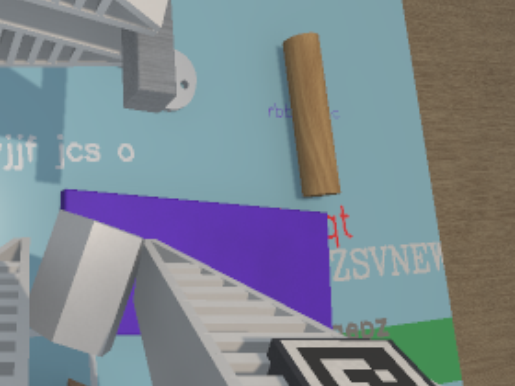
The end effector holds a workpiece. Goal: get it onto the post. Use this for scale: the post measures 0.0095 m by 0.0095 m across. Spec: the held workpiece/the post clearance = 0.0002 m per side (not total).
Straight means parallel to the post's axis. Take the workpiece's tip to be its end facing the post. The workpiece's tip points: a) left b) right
b

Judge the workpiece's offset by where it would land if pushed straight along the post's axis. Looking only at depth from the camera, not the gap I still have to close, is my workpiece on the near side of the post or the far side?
It's on the far side.

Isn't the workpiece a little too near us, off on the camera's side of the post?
No

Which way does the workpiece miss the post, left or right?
left

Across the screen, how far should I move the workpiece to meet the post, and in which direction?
10.9 mm to the right

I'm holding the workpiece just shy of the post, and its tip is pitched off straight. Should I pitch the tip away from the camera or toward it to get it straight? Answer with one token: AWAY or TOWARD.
AWAY

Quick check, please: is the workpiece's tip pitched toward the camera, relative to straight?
Yes

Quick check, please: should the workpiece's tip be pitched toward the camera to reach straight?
No
